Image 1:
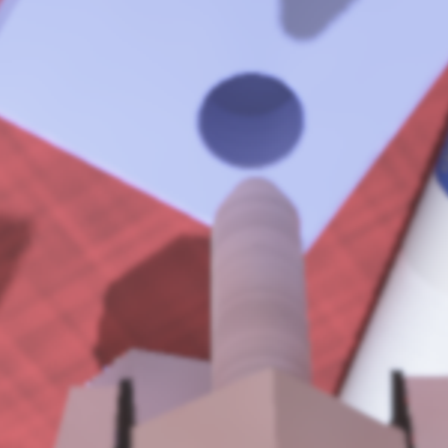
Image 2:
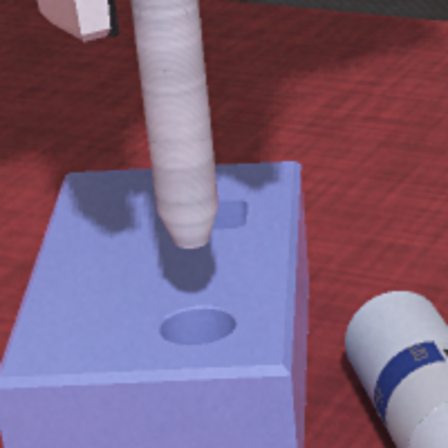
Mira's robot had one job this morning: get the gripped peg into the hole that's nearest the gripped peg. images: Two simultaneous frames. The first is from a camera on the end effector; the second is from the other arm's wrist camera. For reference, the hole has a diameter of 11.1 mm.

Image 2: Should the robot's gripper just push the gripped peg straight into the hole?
Yes. It's lined up and straight, so push it straight in.
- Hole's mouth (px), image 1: (251, 121)
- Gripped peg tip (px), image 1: (255, 197)
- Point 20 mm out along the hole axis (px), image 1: (255, 222)
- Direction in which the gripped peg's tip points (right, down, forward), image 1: [-0.04, -0.58, 0.81]
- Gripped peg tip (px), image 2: (191, 240)
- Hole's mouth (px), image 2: (197, 325)
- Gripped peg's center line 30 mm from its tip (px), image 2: (167, 29)
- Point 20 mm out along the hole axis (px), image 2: (183, 197)
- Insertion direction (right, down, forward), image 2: [0.06, 0.82, 0.57]
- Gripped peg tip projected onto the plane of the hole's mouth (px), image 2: (201, 327)
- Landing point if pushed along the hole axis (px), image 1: (253, 129)
